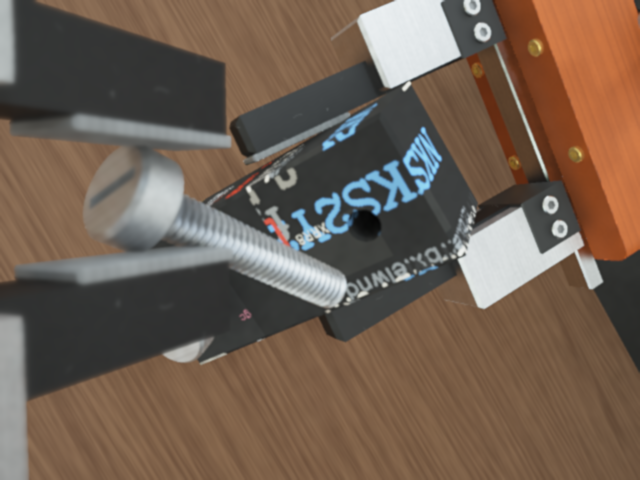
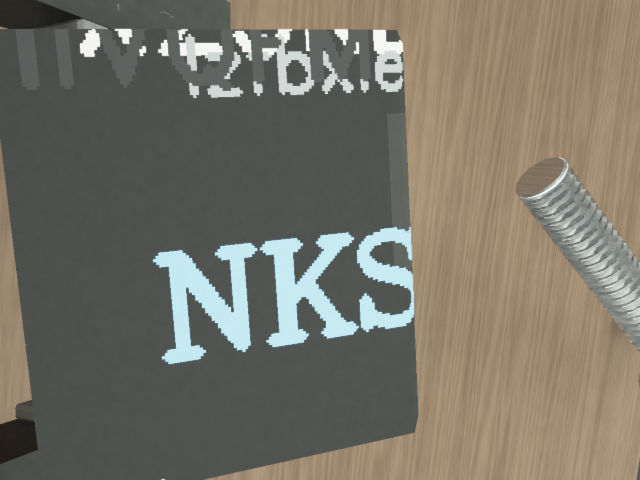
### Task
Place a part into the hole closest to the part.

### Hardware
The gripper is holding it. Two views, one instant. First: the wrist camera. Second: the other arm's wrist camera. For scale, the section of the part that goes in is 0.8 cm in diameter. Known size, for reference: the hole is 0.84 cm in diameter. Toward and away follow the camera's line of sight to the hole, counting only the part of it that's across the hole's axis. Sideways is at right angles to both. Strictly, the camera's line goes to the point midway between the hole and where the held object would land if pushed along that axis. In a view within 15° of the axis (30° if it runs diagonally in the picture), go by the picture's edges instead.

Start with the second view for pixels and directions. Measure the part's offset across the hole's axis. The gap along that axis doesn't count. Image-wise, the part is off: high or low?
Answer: High
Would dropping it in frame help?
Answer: Yes
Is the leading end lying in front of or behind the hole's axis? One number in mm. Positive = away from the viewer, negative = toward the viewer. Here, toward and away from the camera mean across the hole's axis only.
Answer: 0
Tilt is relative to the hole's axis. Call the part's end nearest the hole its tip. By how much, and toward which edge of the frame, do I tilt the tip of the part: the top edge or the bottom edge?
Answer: 49° toward the bottom edge
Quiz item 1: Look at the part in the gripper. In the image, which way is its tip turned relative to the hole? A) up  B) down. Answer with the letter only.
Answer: A
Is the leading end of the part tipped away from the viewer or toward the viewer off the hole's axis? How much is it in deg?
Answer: 9° toward
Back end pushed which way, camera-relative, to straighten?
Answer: Toward the camera.
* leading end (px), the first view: (331, 289)
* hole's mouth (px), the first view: (364, 225)
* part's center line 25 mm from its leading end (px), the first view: (241, 248)
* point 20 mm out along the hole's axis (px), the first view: (341, 263)
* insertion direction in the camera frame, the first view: [0.30, -0.40, 0.87]
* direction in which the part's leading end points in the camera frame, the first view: [0.62, 0.35, 0.70]
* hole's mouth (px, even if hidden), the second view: (348, 204)
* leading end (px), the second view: (539, 175)
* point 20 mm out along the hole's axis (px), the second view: (490, 191)
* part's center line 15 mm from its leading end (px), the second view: (595, 250)
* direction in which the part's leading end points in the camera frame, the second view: [-0.65, -0.68, -0.34]
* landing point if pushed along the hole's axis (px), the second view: (346, 192)
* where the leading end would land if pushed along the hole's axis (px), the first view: (365, 231)
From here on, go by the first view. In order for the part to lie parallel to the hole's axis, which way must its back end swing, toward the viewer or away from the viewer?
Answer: away
